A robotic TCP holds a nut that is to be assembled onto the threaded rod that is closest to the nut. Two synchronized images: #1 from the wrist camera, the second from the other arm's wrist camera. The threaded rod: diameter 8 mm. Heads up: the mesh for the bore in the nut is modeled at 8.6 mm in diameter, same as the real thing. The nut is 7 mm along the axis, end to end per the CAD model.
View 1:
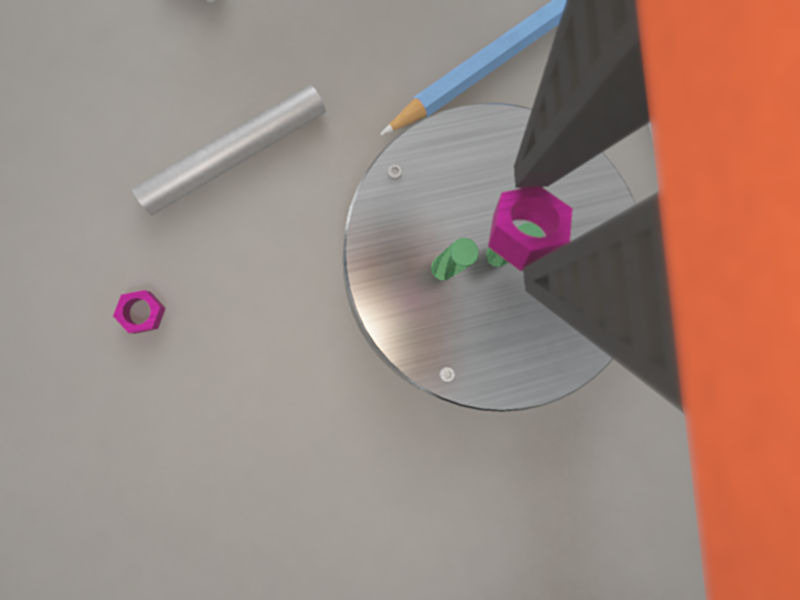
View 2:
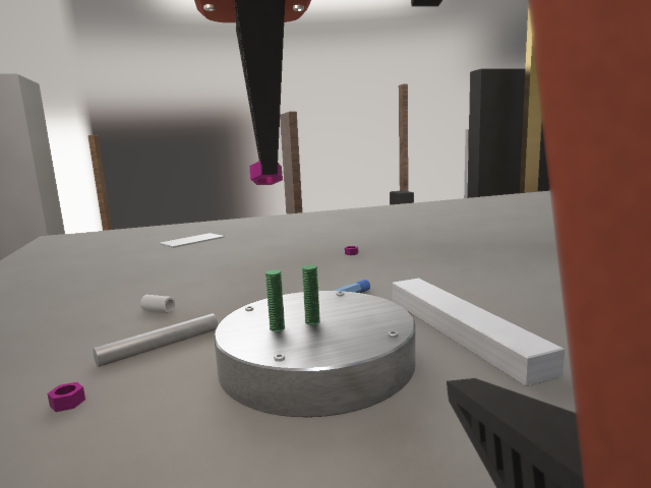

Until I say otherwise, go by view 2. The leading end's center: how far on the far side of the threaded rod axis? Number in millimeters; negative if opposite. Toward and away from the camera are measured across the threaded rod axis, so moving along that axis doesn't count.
-6
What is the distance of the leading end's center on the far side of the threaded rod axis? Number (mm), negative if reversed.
-6
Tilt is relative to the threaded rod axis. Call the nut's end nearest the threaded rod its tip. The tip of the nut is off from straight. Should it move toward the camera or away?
away
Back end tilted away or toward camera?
away
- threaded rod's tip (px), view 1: [464, 251]
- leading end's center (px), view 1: [524, 239]
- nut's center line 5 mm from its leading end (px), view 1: [532, 222]
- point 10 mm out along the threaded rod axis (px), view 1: [474, 244]
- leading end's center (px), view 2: [266, 180]
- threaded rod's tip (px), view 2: [273, 271]
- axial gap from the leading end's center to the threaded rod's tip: 44 mm
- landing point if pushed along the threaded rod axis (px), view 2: [274, 275]
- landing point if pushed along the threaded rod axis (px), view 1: [466, 273]
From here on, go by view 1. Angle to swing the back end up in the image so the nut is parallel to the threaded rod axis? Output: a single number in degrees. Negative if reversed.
-23.5
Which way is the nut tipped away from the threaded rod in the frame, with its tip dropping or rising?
dropping
